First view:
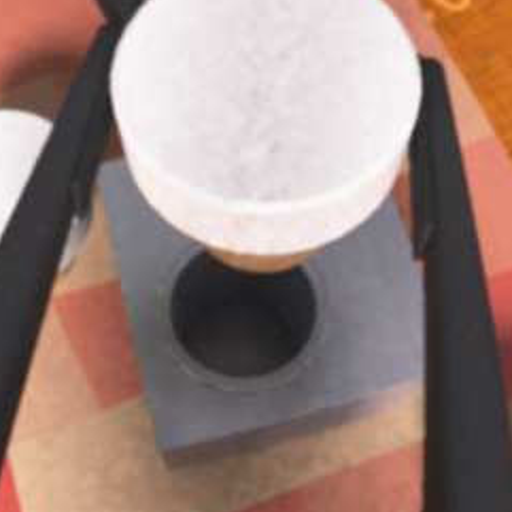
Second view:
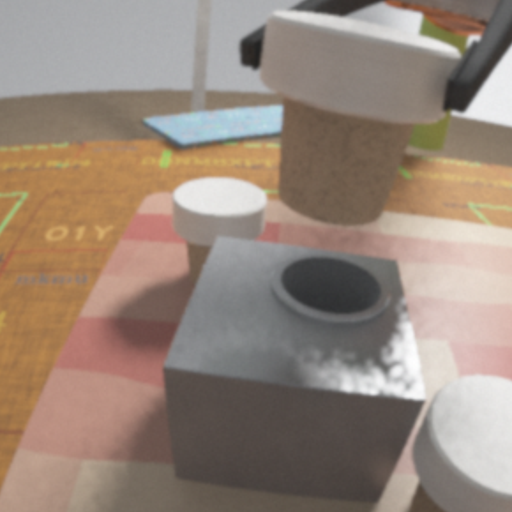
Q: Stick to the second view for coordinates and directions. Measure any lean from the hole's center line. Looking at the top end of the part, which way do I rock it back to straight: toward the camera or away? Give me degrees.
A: Away from the camera, 2°
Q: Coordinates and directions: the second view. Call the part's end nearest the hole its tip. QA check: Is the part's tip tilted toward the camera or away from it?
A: The tip is tilted 2° away from the camera.
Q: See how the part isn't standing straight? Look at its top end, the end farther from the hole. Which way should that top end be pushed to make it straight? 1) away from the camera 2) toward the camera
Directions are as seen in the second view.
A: 1
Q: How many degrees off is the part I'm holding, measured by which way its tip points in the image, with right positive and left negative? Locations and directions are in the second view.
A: -2°
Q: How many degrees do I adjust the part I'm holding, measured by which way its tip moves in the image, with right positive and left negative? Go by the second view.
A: 2°
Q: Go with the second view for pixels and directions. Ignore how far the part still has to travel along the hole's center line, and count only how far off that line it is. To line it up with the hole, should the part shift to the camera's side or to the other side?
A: the other side
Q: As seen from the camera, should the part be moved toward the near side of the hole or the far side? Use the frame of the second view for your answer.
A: far
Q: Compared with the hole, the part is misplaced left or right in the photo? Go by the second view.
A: Left
